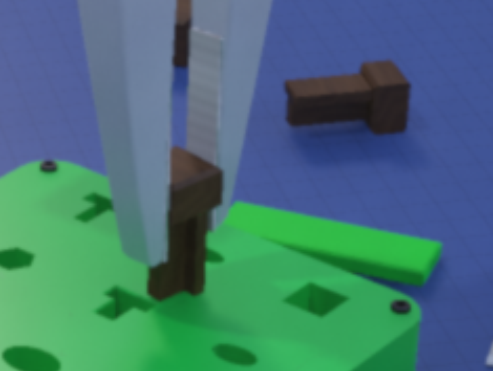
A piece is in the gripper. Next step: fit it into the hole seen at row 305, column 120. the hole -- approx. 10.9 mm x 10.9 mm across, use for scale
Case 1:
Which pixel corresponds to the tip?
(170,292)

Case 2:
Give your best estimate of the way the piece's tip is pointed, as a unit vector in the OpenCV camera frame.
[0.01, 0.83, 0.55]

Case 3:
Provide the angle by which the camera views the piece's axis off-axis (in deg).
59.1

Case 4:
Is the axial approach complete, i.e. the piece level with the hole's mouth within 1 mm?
yes

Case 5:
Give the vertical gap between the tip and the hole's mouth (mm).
0

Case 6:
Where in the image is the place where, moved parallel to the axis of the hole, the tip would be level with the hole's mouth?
(170,292)

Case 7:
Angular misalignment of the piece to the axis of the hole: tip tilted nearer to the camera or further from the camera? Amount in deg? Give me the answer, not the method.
0.0 degrees

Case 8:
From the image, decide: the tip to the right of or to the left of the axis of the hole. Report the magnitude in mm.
10 mm right

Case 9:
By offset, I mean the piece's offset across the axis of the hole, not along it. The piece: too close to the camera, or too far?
Too far

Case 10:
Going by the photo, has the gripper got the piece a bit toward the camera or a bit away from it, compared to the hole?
A bit away from the camera, 5 mm.

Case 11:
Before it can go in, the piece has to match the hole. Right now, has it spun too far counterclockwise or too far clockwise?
clockwise

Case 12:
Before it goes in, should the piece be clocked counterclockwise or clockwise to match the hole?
counterclockwise

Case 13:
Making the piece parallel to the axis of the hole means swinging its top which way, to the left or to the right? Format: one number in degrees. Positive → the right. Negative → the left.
0.0

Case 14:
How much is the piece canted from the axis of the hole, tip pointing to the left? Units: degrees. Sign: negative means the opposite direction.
0.0
